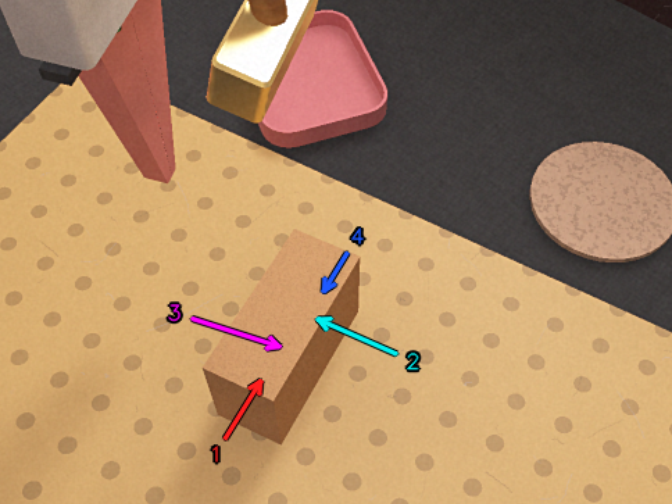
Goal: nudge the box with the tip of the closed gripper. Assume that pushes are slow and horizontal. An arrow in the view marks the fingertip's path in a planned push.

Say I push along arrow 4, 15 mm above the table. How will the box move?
It slides along with almost no turn.
